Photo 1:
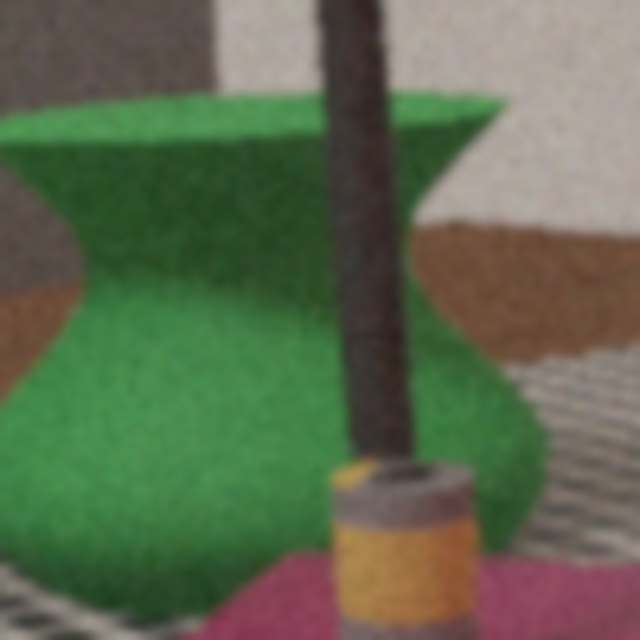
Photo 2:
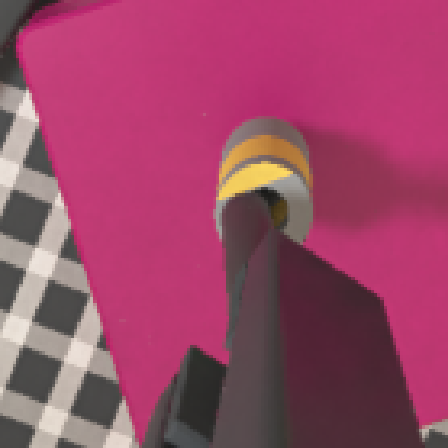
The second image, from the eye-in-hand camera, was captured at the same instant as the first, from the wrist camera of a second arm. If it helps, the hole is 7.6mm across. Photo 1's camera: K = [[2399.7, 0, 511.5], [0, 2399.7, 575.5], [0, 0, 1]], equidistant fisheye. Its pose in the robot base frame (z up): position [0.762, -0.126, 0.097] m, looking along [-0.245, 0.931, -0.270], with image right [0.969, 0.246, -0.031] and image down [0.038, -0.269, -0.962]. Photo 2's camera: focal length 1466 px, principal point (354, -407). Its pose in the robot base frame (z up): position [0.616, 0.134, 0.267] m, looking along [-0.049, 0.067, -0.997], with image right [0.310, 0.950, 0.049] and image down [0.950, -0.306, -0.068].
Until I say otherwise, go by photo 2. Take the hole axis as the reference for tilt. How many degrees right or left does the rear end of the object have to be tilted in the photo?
3° left.

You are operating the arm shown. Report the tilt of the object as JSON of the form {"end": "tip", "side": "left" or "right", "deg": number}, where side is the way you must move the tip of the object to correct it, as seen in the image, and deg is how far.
{"end": "tip", "side": "right", "deg": 3}

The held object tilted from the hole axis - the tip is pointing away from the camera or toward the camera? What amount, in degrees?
5 degrees away

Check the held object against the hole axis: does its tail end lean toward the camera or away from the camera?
toward
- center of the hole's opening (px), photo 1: (402, 476)
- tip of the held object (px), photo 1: (383, 459)
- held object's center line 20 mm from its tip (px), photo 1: (369, 267)
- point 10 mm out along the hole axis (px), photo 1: (398, 382)
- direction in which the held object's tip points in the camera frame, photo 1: [0.07, 0.98, 0.18]
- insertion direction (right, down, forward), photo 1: [0.03, 0.96, 0.27]
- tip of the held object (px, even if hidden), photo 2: (245, 216)
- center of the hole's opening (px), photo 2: (263, 213)
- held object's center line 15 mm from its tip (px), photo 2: (249, 245)
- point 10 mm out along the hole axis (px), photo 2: (263, 237)
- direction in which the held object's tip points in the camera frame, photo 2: [-0.11, 0.15, 0.98]
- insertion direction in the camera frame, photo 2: [-0.05, 0.07, 1.00]
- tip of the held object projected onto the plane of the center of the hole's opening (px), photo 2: (246, 211)
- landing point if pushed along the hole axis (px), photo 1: (384, 481)
